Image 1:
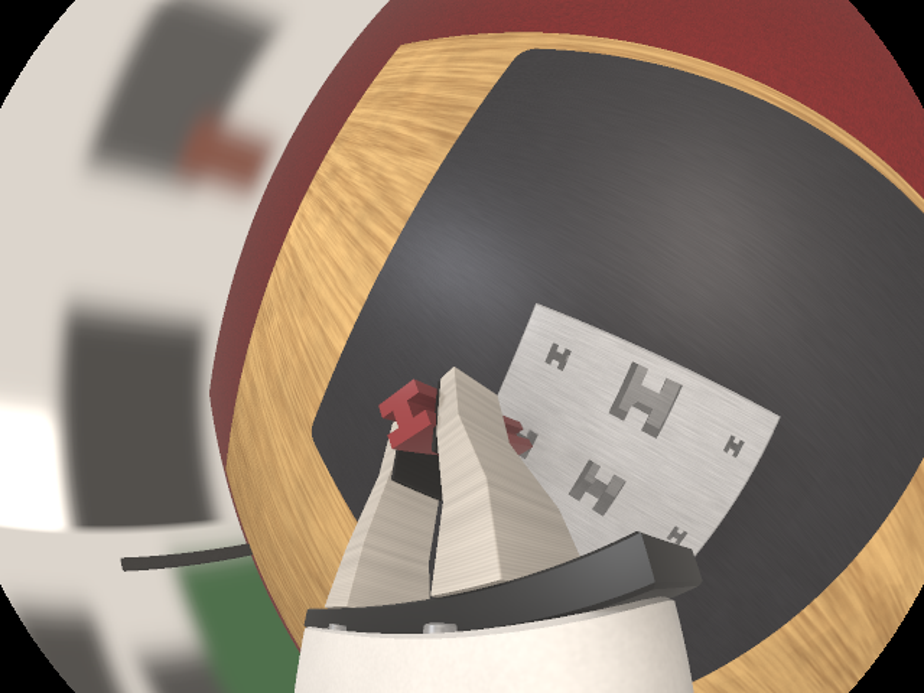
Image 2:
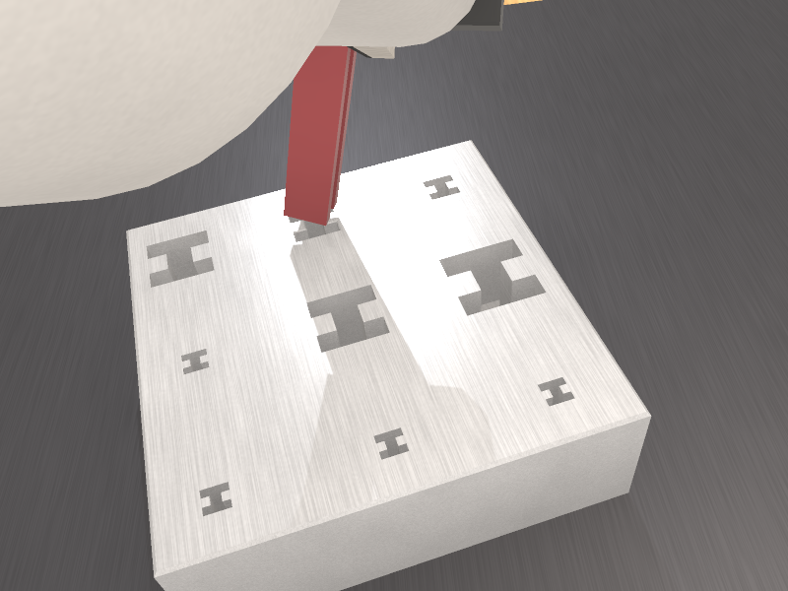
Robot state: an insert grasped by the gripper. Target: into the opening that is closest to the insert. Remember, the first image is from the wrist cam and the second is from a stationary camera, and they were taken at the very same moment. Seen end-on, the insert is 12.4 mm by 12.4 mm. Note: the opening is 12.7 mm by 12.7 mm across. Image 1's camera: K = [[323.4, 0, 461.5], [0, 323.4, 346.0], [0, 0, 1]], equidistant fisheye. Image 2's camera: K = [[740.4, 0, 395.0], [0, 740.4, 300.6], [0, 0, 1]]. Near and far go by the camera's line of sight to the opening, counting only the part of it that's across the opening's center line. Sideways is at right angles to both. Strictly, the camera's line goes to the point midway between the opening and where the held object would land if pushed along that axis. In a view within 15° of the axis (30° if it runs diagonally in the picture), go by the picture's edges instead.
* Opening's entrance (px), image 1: (519, 439)
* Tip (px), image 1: (514, 441)
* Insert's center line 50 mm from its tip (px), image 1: (450, 426)
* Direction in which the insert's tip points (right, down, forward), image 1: [0.50, 0.34, 0.79]
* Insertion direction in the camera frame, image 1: [0.60, 0.09, 0.79]
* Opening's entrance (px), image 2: (313, 221)
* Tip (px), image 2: (310, 208)
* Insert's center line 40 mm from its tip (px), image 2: (324, 78)
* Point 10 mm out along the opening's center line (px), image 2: (307, 195)
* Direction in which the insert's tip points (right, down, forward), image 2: [-0.16, 0.73, 0.66]
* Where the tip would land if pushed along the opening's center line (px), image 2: (313, 221)
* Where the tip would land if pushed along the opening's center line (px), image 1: (519, 439)

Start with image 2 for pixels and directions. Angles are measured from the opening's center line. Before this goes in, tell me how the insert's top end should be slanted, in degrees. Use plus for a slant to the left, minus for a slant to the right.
+15°

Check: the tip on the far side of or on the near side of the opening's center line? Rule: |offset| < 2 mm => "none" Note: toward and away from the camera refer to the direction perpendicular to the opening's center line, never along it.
none

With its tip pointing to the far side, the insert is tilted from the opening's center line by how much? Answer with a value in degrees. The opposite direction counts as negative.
-3

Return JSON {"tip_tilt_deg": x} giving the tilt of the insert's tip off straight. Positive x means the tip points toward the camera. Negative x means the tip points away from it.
{"tip_tilt_deg": 3}

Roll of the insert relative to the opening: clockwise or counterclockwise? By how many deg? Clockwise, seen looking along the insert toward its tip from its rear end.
Clockwise, 28 deg
